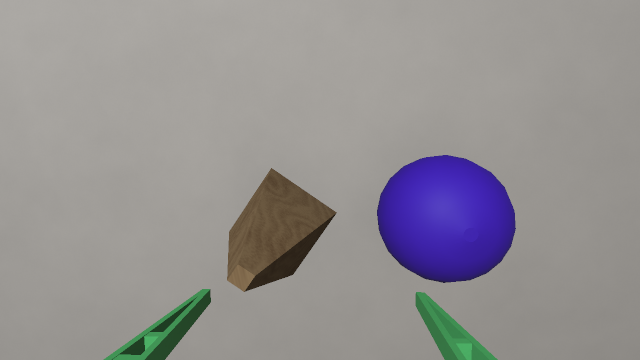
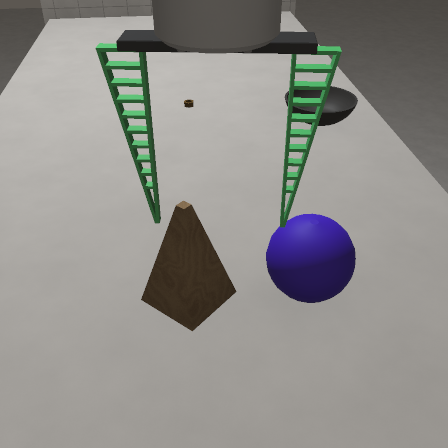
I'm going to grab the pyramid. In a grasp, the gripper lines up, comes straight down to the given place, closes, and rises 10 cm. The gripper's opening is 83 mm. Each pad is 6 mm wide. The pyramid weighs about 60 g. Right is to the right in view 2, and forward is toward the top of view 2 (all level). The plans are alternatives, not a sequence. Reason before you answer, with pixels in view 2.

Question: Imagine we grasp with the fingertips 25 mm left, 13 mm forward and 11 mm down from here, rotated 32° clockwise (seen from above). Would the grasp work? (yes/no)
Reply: Open fingertips: (142, 207) and (232, 245)
Their height above the table: 69 mm
Way in: clear.
The fingers overlap it by 18 mm from their tips.
Width at the pads: 17 mm
Once gripped, the pads press on it about 15° from head-on.
Weight: about 60 g
Center of mass: (187, 271), 0 mm horizontally from the middle of where it's gripped
The pads can hold that.
Answer: yes

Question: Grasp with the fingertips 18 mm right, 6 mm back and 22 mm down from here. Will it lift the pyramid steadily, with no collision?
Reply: Open fingertips: (186, 251) and (303, 255)
Their height above the table: 58 mm
Way in: a finger hits the pyramid at (186, 240).
Answer: No.

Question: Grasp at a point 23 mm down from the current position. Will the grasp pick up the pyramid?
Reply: Open fingertips: (162, 247) and (278, 251)
Their height above the table: 58 mm
Way in: clear.
The fingers overlap it by 22 mm from their tips.
They meet a corner or a slope.
That's too steep for friction to hold.
Answer: No.

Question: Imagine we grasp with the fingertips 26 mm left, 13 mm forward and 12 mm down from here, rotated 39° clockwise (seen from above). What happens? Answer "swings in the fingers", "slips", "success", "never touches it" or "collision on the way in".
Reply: Open fingertips: (146, 205) and (226, 250)
Their height above the table: 68 mm
Way in: clear.
The fingers overlap it by 19 mm from their tips.
Width at the pads: 17 mm
Once gripped, the pads press on it about 15° from head-on.
Weight: about 60 g
Center of mass: (187, 271), 1 mm horizontally from the middle of where it's gripped
The pads can hold that.
Answer: success

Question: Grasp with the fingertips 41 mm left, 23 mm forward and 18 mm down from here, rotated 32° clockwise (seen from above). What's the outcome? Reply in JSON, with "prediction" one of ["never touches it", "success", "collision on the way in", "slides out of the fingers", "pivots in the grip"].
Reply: Open fingertips: (125, 207) and (210, 244)
Their height above the table: 63 mm
Way in: clear.
The fingers overlap it by 25 mm from their tips.
Width at the pads: 20 mm
Once gripped, the pads press on it about 15° from head-on.
Weight: about 60 g
Center of mass: (187, 271), 0 mm horizontally from the middle of where it's gripped
The pads can hold that.
Answer: {"prediction": "success"}

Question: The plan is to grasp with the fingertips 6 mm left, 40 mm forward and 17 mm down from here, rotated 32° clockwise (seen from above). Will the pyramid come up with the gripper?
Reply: Open fingertips: (171, 194) and (257, 228)
Their height above the table: 63 mm
Way in: clear.
Between the pads: nothing. They close 20 mm to the side of it.
Answer: No.

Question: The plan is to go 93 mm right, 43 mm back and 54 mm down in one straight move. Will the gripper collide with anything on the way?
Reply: Path of the gripper's tip: (219, 222) to (355, 322)
Height above the table: 81 mm to 27 mm
Nothing is in the way.
Answer: No.

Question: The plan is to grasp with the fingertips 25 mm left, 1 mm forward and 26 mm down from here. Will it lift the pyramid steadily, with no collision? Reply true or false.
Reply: Open fingertips: (129, 249) and (243, 253)
Their height above the table: 55 mm
Way in: clear.
The fingers overlap it by 22 mm from their tips.
They meet a corner or a slope.
That's too steep for friction to hold.
Answer: false
